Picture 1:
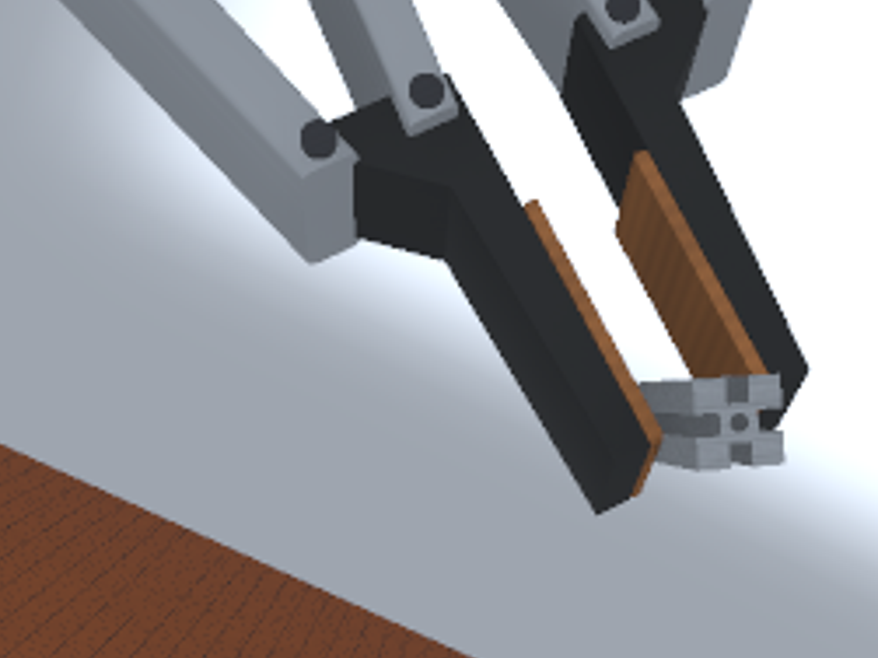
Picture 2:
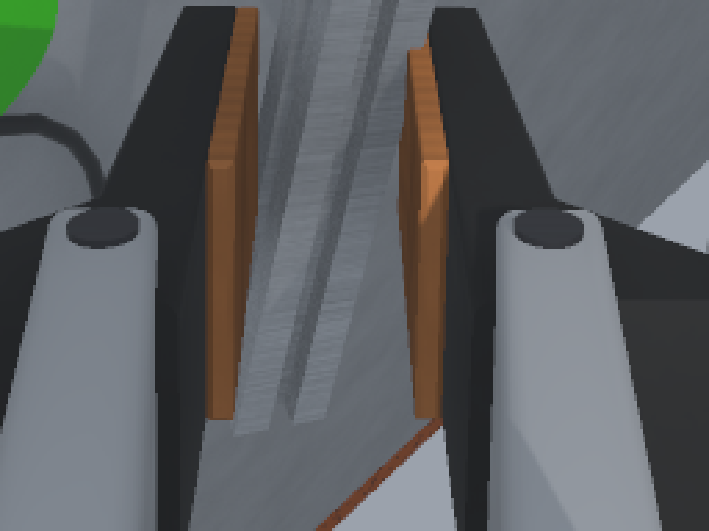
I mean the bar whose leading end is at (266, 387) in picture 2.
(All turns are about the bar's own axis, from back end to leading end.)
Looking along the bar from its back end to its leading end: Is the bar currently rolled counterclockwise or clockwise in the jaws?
counterclockwise
